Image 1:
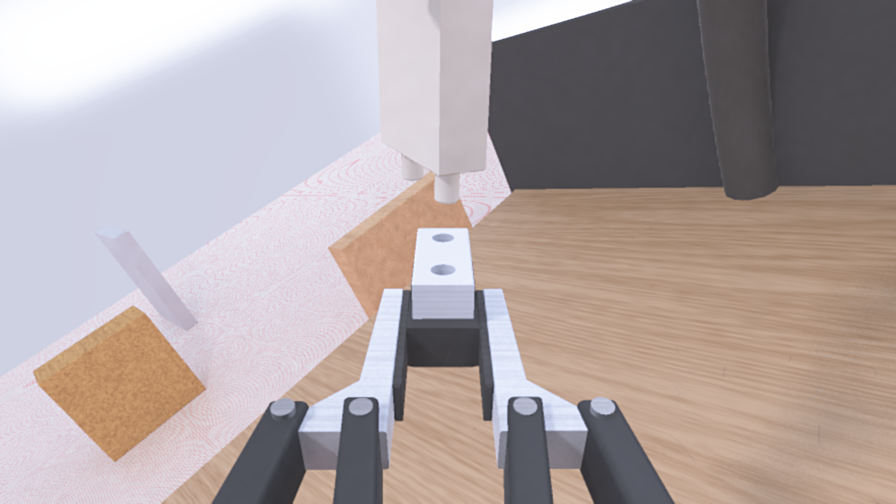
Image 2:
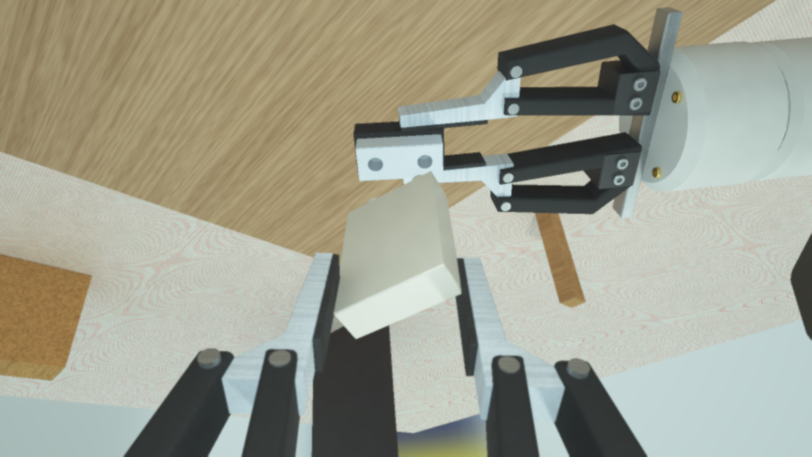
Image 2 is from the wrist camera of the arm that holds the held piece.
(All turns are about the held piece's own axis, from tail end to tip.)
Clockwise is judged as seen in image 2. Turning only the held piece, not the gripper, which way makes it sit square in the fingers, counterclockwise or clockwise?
Clockwise
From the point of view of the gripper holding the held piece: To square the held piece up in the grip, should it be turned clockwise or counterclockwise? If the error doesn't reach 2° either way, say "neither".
Clockwise
